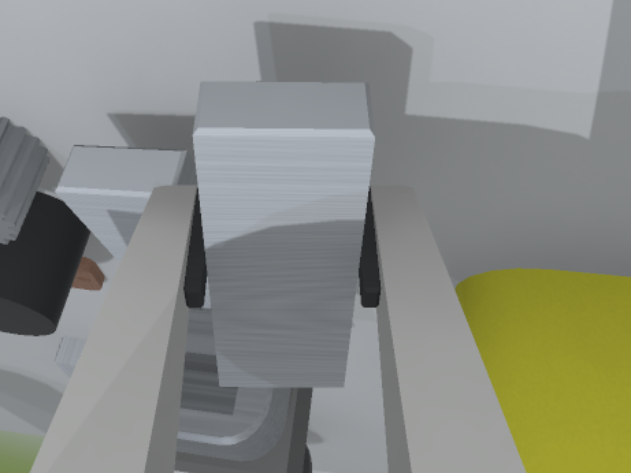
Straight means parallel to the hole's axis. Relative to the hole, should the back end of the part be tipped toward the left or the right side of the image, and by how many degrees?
Toward the left side, 12 degrees
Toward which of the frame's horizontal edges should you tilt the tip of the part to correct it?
Toward the top edge
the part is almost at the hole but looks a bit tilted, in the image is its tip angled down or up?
its tip is angled down.
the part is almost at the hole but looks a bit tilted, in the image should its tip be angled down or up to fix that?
its tip should be angled up.
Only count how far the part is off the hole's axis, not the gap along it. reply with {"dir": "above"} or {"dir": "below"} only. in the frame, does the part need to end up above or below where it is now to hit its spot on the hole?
{"dir": "above"}
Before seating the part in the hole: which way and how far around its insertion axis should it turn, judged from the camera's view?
clockwise 10°
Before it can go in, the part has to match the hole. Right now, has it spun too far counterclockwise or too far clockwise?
counterclockwise
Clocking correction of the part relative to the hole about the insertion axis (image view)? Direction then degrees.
CW 10 deg
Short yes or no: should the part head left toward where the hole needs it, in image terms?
Yes
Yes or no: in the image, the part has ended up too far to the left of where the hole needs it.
No
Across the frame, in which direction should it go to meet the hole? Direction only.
left
